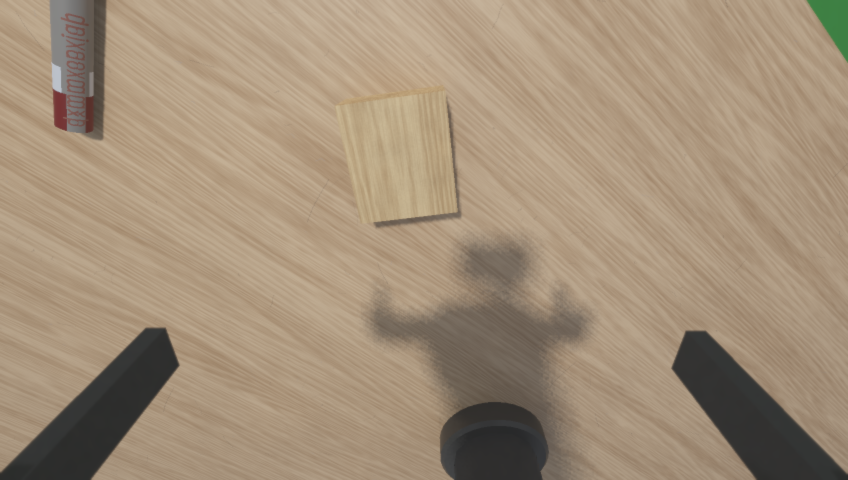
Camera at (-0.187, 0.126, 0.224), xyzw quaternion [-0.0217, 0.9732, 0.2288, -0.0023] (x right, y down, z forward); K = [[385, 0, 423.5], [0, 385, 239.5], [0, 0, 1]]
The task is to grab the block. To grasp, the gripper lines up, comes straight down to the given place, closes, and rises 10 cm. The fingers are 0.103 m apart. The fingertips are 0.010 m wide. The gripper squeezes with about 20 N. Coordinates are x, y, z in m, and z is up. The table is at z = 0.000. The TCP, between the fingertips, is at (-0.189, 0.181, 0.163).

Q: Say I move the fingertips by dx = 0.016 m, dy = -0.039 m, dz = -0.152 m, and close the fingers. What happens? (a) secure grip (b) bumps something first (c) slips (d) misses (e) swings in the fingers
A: c
